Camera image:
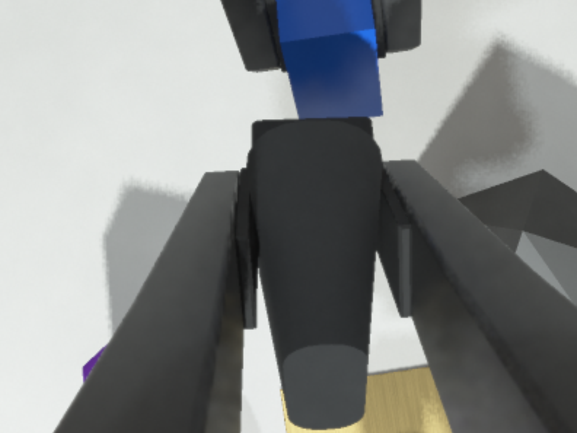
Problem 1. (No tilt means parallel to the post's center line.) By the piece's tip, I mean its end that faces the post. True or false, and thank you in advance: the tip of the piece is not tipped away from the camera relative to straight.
False
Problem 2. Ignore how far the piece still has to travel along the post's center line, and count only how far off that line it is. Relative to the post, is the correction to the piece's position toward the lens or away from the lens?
Toward the lens
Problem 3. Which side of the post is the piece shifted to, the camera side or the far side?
The far side, 7.8 mm.
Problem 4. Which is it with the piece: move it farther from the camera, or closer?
Move it closer to the camera, 7.8 mm.
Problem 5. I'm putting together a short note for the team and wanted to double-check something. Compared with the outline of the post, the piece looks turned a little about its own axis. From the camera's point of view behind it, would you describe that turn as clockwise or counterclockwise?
Clockwise
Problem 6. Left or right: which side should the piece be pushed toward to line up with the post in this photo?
right
